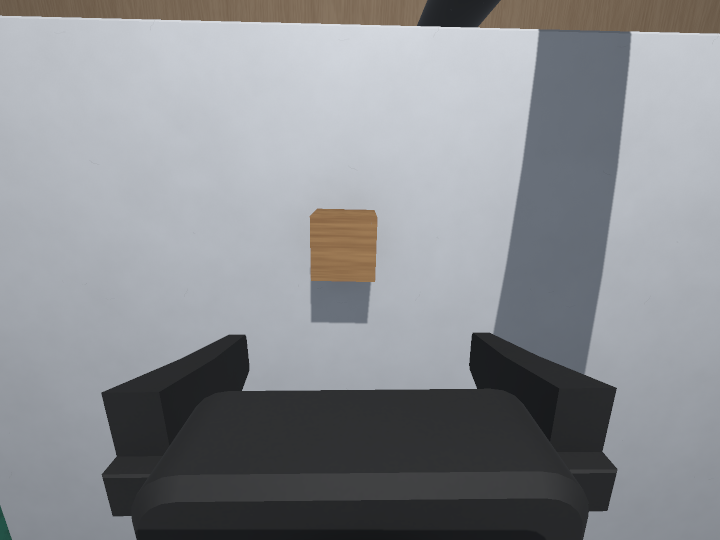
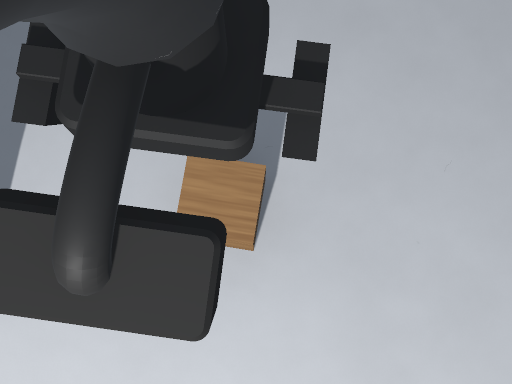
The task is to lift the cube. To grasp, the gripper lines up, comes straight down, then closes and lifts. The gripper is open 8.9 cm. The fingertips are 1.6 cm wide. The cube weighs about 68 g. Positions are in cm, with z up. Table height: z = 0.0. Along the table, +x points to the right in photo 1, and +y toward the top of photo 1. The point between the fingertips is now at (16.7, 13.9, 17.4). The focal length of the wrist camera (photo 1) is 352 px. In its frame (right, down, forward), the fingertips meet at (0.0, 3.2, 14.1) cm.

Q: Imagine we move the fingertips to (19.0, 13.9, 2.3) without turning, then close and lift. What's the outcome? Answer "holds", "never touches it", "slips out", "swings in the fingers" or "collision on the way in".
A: collision on the way in
